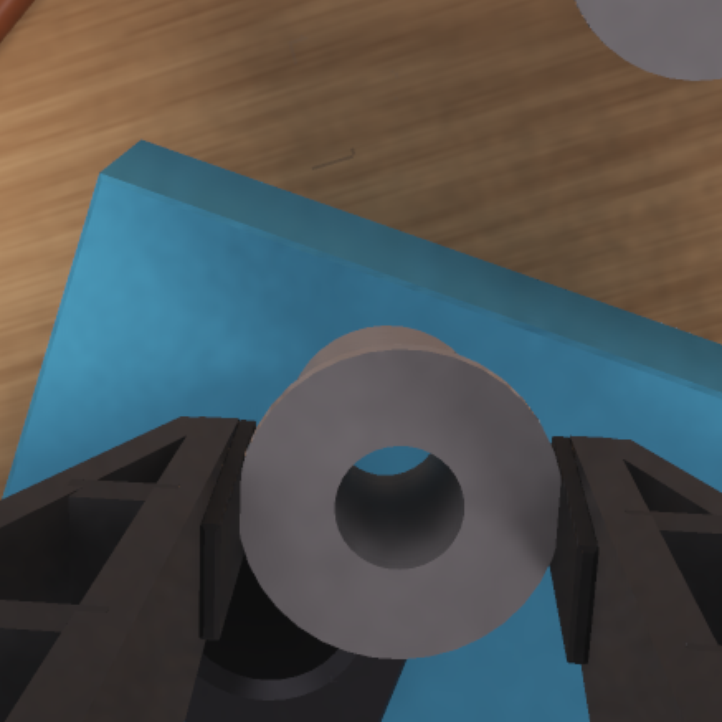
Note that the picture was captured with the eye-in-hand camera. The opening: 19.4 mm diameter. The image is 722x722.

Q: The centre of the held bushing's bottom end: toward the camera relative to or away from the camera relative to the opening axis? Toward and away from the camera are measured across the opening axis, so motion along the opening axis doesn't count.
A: Toward
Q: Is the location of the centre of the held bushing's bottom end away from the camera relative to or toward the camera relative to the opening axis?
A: Toward
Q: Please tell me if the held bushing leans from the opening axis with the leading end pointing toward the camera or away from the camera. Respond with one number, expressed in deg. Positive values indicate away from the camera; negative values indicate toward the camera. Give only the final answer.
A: 4
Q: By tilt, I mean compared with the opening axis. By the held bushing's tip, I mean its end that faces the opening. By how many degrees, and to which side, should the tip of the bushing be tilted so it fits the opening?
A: 3° to the right
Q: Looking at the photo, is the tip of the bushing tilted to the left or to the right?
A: To the left.
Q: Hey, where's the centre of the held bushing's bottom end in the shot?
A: (386, 423)
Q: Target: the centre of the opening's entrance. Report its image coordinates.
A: (263, 605)
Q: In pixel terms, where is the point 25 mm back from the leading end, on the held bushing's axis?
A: (398, 504)
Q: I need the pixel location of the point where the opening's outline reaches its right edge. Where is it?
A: (353, 622)
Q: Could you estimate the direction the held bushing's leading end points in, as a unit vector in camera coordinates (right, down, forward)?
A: [0.04, -0.25, 0.97]
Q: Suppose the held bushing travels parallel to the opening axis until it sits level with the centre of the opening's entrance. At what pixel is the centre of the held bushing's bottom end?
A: (389, 388)
